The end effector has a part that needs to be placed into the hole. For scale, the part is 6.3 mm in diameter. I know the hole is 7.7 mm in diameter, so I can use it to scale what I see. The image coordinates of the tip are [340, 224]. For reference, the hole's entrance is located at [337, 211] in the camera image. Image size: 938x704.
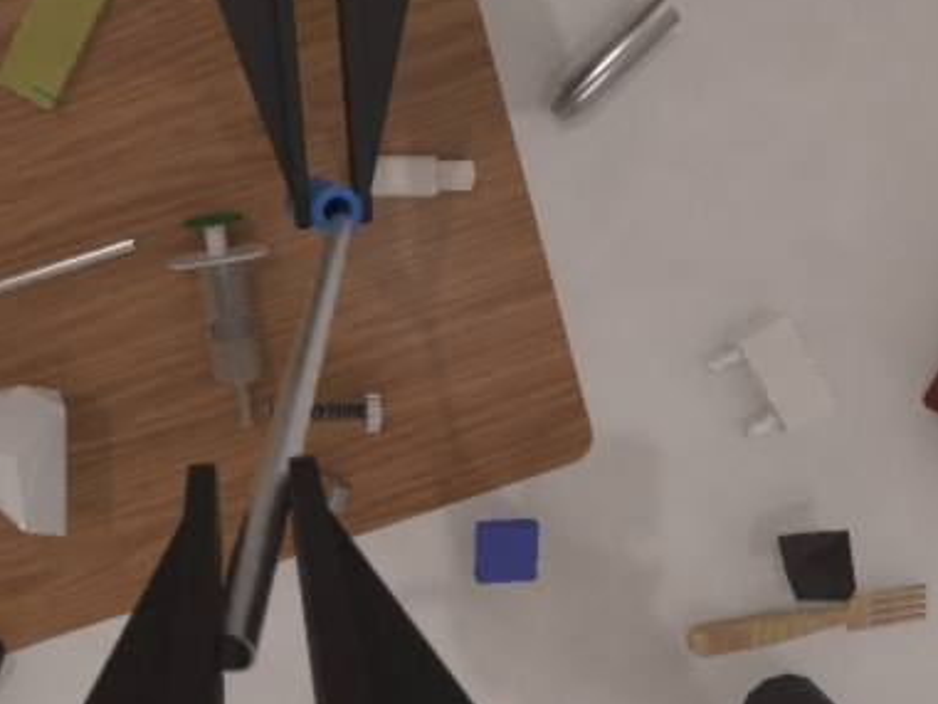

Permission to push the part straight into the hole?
No. Tilt the part's back end 11° to the right and 17° toward the top of the picture, pivoting on its tip. Shift the part 0.6 mm to the left and 3.5 mm toward the top of the picture. Then guide it straight in.
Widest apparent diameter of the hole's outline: 29 px
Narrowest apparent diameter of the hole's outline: 28 px
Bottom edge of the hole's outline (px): [337, 225]
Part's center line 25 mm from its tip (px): [331, 260]
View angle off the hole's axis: 7°
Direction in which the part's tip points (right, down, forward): [0.16, -0.45, 0.88]
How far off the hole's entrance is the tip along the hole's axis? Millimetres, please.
Unclear when looking along the axis: roughly 0 to 12 mm. A look from the side would settle it.
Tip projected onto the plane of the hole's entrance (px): [339, 224]
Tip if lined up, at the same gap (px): [338, 211]
